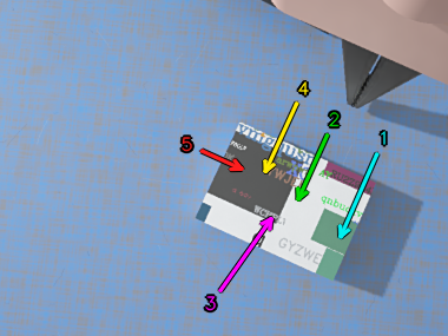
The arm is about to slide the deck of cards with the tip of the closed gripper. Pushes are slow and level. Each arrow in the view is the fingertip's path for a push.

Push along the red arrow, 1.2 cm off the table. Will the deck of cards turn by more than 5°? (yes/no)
no
